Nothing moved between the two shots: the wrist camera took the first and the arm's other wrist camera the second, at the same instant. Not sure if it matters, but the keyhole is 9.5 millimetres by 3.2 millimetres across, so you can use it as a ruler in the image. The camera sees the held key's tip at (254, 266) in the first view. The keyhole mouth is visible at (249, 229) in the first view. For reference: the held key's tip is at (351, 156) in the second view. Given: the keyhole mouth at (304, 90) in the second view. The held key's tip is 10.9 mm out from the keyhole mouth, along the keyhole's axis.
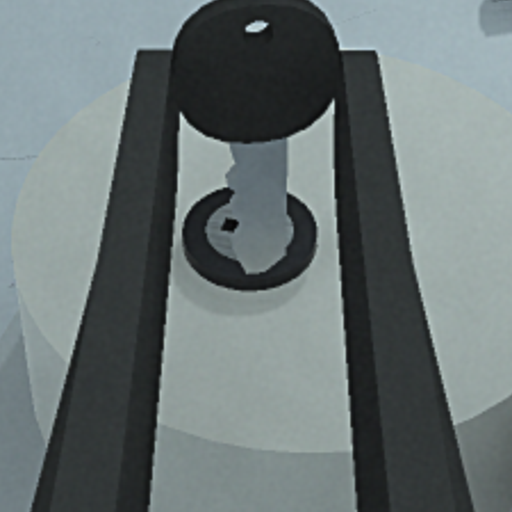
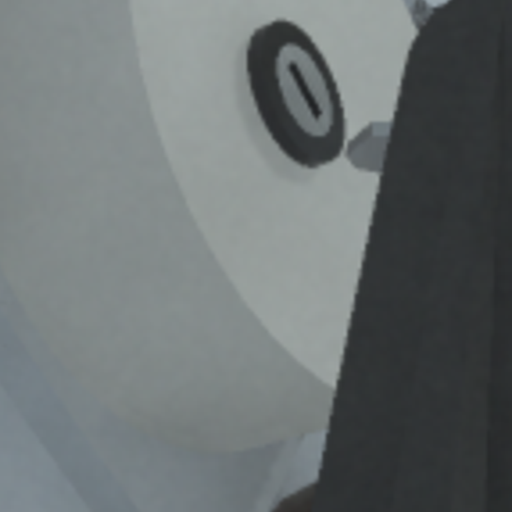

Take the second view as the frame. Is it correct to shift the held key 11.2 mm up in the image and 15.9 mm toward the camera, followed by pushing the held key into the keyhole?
Not yet. That move goes the wrong way. Turn the held key 25° clockwise, as seen from its tail end. Move the held key 11.2 mm up in the image and 15.9 mm away from the camera. Then guide it straight in.

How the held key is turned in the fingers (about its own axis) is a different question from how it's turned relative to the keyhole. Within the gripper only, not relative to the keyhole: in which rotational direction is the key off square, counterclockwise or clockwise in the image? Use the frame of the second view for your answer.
Counterclockwise

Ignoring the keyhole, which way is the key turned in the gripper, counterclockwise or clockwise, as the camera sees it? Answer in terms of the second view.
It's turned counterclockwise in the gripper.
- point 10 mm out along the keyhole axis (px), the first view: (250, 184)
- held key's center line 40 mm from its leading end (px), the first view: (256, 48)
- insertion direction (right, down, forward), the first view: [-0.01, 0.85, 0.53]
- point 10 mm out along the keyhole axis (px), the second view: (360, 68)
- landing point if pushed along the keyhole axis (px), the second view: (286, 180)
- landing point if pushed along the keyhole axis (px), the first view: (254, 317)
